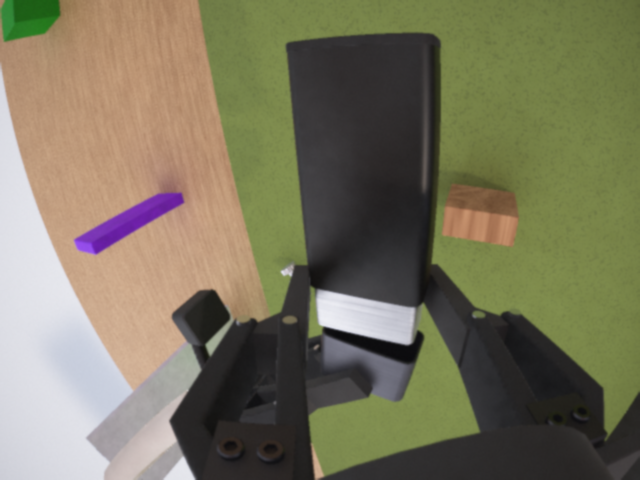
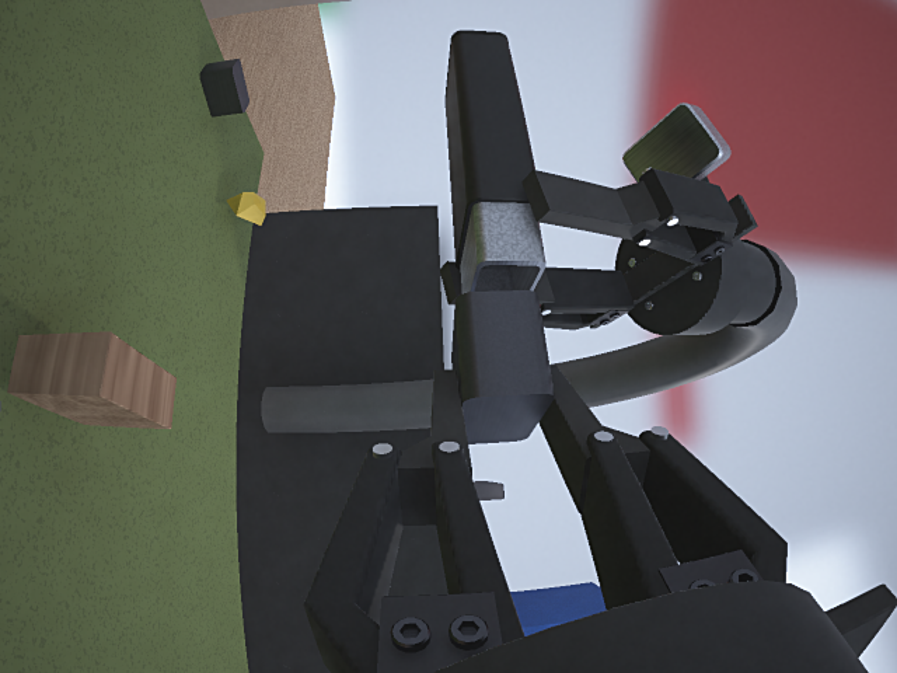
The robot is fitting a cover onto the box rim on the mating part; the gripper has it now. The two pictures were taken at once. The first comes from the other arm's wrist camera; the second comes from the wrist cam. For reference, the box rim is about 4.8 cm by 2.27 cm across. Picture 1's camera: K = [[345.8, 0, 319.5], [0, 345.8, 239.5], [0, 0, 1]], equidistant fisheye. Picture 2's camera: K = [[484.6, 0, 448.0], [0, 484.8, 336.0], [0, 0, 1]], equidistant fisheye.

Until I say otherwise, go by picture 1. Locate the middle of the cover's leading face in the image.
[374, 333]
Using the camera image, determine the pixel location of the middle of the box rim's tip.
[369, 319]
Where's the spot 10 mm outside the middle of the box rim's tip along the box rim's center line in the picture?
[369, 334]
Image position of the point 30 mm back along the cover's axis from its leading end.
[367, 368]
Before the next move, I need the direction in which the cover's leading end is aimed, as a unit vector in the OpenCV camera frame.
[0.03, -0.86, -0.51]
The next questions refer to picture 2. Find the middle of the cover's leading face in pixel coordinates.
[490, 330]
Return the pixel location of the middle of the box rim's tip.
[501, 294]
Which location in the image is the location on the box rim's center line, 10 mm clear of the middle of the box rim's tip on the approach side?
[503, 319]
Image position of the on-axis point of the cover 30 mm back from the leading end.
[499, 412]
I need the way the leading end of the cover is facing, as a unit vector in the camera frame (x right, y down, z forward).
[-0.06, -0.89, 0.45]
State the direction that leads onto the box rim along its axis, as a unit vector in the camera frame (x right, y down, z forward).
[-0.05, -0.93, 0.35]
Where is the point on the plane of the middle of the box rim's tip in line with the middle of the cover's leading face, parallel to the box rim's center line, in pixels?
[487, 295]
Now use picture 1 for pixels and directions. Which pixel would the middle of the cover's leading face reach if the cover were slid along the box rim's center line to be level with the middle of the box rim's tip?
[374, 314]
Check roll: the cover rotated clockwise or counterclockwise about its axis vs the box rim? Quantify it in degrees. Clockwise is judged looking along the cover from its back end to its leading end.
counterclockwise, 2.7°
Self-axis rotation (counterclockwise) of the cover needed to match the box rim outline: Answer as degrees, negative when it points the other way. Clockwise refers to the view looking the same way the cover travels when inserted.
-2.7
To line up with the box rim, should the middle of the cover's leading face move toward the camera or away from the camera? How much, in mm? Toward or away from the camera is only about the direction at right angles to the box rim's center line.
toward, 4.2 mm
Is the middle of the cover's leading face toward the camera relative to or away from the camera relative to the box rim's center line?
away
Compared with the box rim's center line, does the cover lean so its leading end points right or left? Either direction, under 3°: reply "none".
right
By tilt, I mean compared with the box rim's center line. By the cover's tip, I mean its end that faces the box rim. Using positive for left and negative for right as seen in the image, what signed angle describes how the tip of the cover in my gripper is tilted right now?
-6.1°
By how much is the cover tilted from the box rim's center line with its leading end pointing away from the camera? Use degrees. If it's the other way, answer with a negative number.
-1.8
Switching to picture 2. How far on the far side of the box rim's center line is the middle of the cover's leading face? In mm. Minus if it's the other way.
0.2
